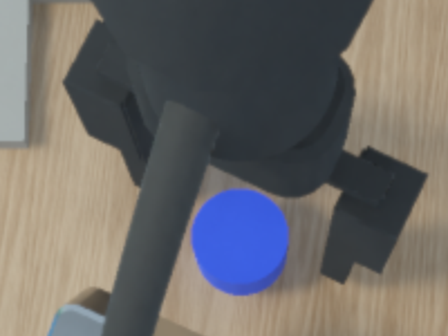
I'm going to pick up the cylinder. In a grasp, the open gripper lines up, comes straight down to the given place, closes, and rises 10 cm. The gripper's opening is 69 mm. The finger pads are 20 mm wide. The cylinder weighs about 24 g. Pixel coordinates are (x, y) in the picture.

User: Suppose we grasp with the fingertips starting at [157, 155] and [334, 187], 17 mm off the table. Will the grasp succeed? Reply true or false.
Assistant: false
